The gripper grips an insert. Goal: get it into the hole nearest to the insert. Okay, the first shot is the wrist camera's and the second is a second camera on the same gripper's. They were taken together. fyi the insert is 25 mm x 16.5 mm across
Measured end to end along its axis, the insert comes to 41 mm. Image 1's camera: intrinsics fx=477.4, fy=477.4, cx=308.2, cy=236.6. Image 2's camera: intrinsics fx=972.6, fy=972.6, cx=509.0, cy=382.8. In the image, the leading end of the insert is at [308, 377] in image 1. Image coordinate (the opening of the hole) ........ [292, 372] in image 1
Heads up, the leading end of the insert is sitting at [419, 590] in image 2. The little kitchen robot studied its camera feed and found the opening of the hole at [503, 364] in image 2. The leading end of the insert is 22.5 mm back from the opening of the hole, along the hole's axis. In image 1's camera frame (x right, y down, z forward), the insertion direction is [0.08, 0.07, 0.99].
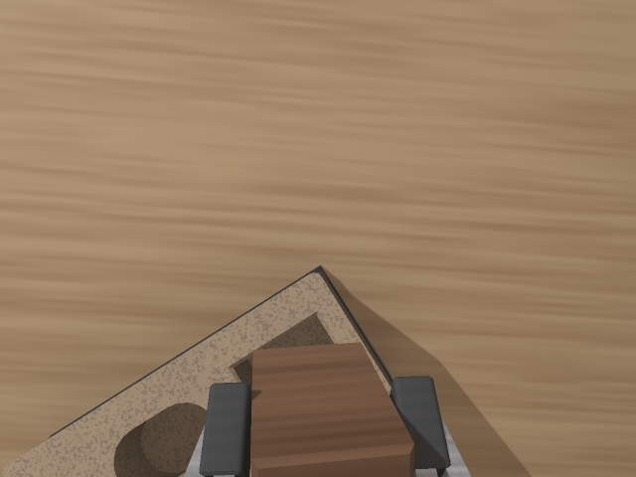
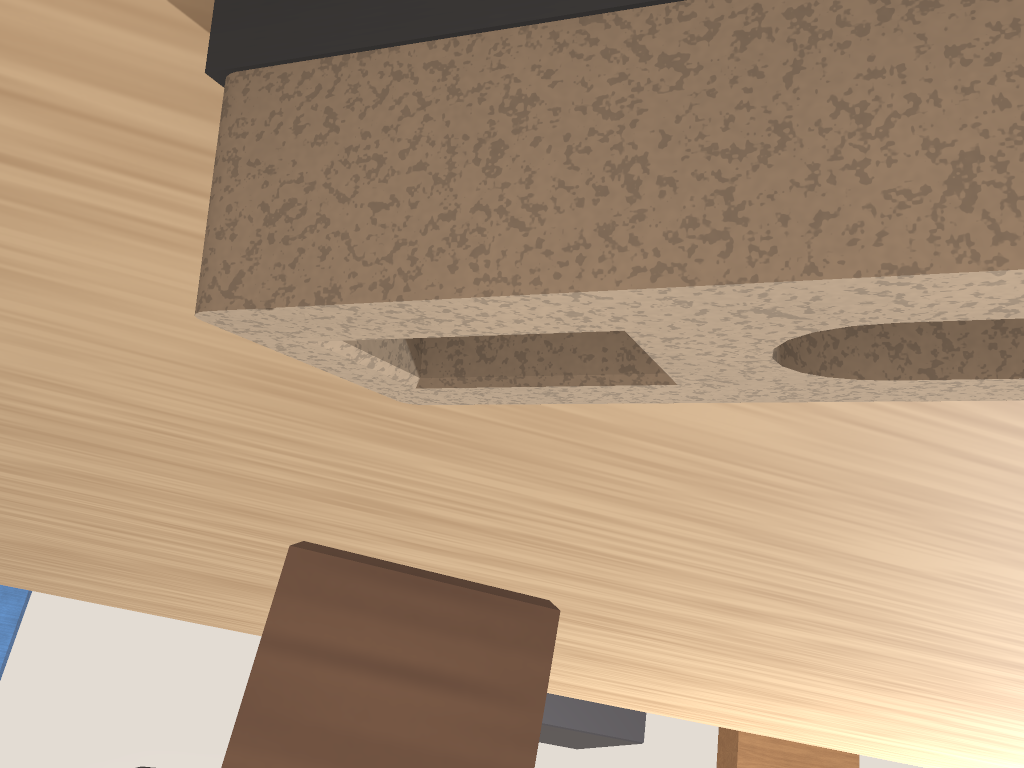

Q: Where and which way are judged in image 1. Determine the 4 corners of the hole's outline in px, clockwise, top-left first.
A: [232, 368], [316, 315], [354, 376], [268, 430]
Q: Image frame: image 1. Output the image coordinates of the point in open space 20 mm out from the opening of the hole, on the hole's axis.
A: [283, 390]
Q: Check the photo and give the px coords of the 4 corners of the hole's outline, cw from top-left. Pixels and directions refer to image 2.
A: [326, 344], [616, 334], [666, 383], [419, 386]
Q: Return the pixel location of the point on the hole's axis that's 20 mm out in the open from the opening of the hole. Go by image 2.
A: [490, 568]
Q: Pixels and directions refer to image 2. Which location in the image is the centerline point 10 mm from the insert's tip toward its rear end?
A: [394, 694]
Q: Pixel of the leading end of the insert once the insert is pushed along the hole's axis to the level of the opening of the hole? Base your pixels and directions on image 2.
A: [437, 365]
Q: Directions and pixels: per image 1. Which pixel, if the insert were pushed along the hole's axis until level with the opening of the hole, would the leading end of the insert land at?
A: [314, 359]
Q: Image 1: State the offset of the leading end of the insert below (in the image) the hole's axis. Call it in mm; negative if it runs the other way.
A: -4
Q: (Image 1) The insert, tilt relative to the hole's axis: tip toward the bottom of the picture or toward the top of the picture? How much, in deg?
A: 14.7 degrees up
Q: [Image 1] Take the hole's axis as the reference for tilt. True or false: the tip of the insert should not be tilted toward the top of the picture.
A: True
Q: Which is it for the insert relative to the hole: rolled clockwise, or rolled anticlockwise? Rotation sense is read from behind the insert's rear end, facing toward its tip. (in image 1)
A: Clockwise
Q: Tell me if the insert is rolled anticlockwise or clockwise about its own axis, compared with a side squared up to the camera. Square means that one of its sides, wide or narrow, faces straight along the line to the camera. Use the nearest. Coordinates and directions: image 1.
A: Clockwise
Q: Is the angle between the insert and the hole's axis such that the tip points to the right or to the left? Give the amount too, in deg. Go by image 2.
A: 8.2 degrees right
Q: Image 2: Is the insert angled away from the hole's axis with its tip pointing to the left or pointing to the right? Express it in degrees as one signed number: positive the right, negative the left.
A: 8.2
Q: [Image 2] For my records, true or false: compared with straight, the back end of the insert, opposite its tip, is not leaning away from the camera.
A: True
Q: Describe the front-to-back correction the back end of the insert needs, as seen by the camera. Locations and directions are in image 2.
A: Leaning away from the camera
